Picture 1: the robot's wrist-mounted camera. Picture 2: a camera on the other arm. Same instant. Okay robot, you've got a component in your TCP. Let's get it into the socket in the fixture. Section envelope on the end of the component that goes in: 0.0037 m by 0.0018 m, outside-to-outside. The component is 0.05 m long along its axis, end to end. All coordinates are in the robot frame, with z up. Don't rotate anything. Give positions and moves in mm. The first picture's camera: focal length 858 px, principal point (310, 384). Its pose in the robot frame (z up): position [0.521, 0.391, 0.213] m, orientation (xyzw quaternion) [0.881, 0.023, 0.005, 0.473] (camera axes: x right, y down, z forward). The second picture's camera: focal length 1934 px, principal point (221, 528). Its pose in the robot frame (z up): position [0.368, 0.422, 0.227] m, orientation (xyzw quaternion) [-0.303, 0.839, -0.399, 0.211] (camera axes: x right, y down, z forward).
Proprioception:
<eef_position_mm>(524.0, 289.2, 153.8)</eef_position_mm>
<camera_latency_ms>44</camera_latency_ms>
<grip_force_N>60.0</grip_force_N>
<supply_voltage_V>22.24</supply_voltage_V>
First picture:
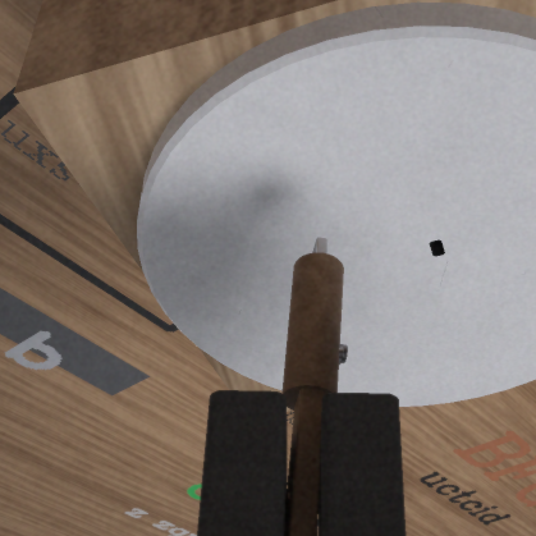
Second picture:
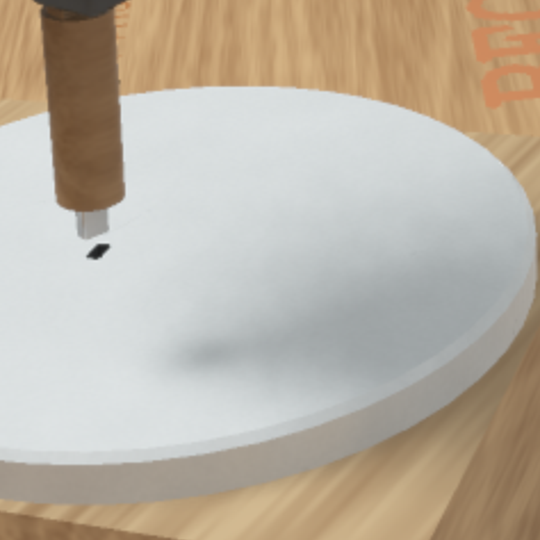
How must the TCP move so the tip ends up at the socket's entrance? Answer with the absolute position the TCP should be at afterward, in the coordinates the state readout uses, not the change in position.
(546.5, 270.3, 135.9)
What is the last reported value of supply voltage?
22.24 V
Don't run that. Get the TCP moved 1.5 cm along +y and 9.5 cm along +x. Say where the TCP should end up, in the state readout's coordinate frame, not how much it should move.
(619.0, 304.2, 153.8)
